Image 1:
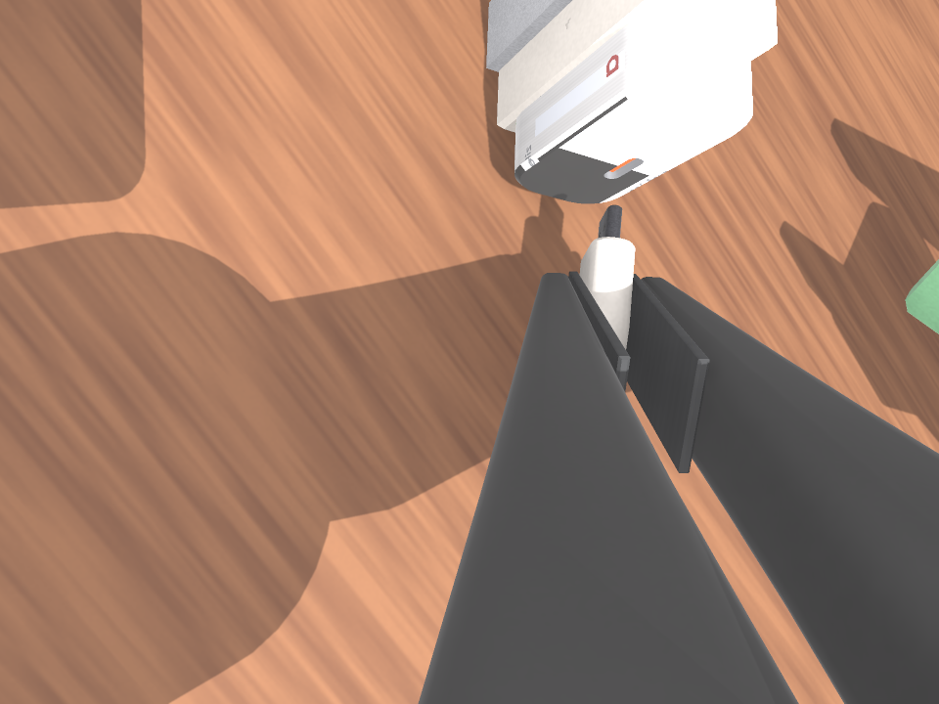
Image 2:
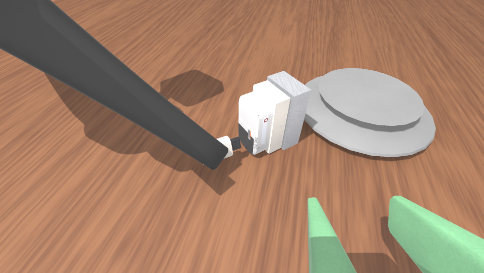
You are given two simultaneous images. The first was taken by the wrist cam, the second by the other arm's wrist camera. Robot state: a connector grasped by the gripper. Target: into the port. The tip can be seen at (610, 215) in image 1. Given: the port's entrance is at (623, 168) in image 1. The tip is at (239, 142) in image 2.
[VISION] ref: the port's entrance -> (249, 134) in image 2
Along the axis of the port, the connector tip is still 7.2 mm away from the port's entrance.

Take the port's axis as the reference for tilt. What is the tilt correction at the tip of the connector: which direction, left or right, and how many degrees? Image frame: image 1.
Left, 4°
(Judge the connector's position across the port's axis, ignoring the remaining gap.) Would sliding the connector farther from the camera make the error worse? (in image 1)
Yes
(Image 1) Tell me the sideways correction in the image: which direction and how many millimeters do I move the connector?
Right, 2.1 mm
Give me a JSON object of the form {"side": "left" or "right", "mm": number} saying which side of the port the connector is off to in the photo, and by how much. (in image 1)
{"side": "left", "mm": 2.1}
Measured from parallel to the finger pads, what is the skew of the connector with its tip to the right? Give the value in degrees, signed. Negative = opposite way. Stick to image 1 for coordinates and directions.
6
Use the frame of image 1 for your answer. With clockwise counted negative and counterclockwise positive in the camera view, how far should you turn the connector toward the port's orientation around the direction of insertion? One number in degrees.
-24°
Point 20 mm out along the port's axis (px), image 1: (623, 282)
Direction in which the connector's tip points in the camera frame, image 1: [0.13, -0.95, 0.27]
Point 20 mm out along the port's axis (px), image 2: (222, 146)
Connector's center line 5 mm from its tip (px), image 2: (232, 144)
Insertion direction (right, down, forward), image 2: [0.85, -0.36, 0.39]
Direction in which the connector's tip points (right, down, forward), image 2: [0.90, -0.29, 0.33]
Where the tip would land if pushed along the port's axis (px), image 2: (249, 138)
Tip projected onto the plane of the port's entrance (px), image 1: (610, 175)
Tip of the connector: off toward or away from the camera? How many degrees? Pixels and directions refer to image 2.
Toward, 3°
